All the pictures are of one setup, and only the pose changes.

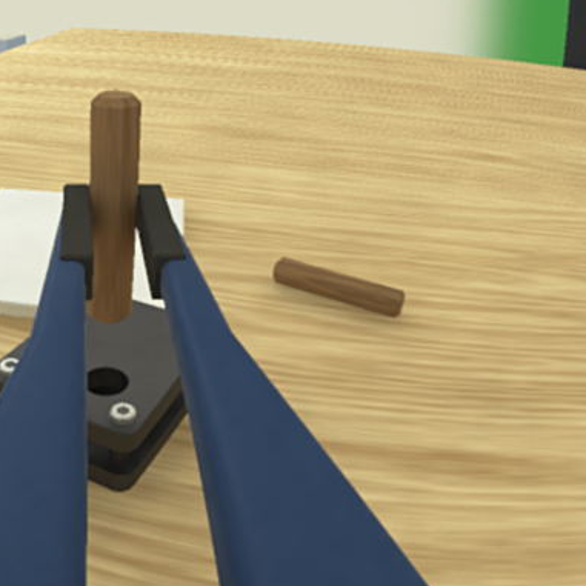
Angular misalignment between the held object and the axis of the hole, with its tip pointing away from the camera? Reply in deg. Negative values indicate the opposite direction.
0
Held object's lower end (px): (108, 315)
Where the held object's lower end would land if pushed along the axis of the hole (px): (105, 381)

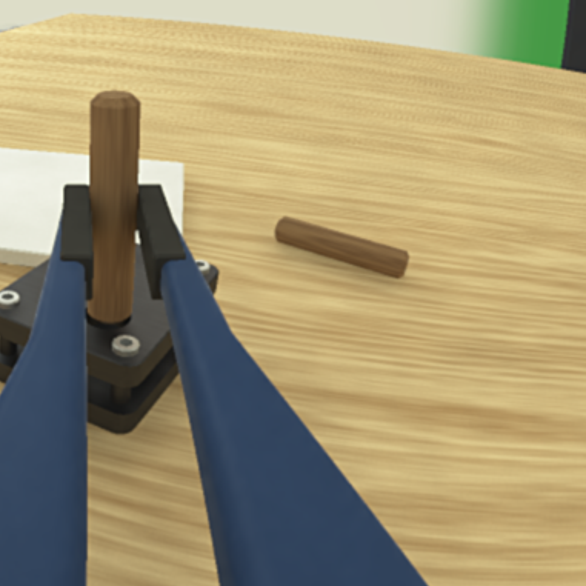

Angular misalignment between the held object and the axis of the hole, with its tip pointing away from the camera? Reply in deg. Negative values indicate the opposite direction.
0
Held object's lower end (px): (109, 315)
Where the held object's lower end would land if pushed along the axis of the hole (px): (109, 321)
